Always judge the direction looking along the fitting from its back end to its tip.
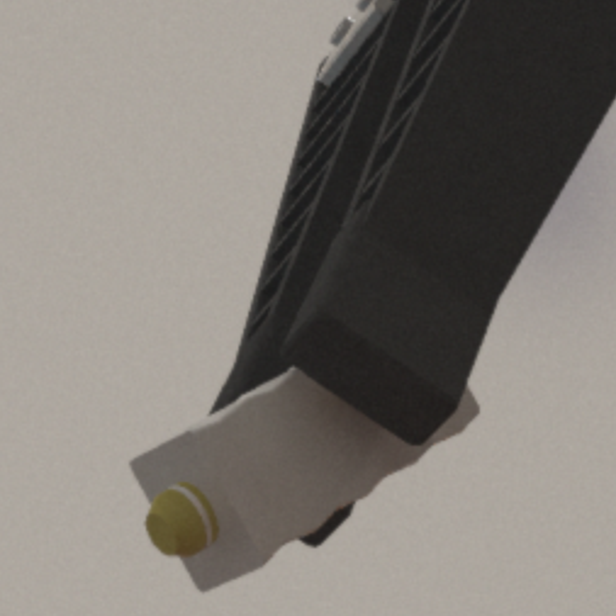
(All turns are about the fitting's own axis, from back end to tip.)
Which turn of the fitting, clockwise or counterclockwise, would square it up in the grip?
Clockwise

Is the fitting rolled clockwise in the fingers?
No
